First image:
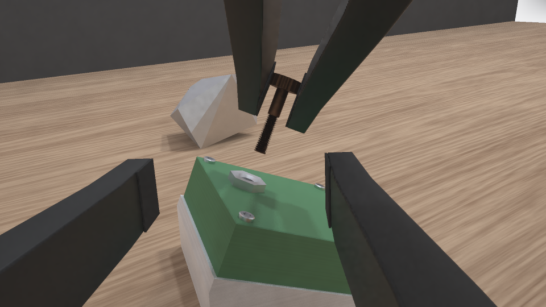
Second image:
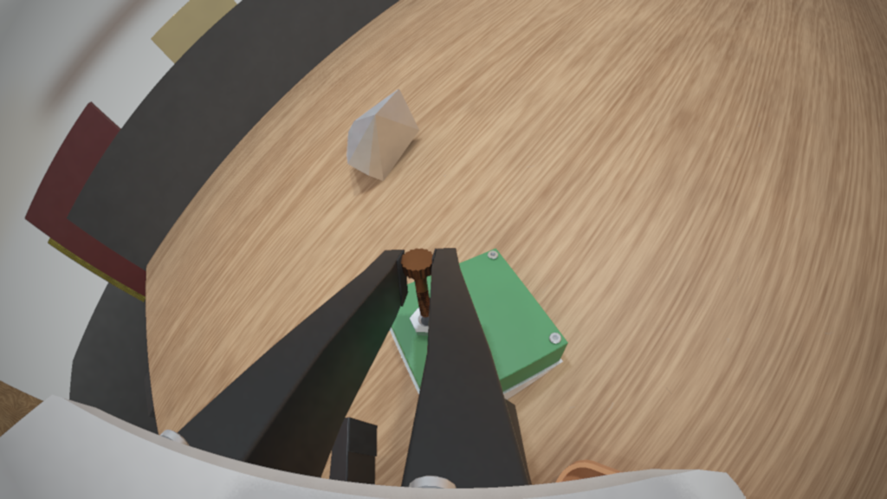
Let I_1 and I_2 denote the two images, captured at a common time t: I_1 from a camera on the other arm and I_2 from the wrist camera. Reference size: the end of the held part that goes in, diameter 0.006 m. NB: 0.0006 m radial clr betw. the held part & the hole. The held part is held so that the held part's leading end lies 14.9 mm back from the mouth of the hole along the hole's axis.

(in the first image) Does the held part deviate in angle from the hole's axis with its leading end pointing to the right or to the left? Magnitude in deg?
left, 1°
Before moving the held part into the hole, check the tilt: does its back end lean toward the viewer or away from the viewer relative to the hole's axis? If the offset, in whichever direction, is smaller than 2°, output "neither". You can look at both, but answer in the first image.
away
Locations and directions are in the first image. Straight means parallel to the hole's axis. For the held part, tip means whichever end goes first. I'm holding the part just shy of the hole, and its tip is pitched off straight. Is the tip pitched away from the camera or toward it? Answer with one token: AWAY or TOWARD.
TOWARD
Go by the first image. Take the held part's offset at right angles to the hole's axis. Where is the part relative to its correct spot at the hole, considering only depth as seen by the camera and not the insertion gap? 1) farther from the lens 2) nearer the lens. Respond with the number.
2
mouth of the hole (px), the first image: [248, 177]
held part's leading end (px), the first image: [259, 152]
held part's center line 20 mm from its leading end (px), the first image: [274, 111]
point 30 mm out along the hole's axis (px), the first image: [269, 119]
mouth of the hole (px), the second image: [426, 318]
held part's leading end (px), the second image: [425, 313]
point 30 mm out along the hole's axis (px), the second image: [420, 286]
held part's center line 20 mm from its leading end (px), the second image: [421, 285]
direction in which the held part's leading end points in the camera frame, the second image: [0.06, 0.76, 0.65]
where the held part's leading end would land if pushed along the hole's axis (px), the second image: [428, 327]
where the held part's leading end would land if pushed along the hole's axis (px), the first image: [249, 181]
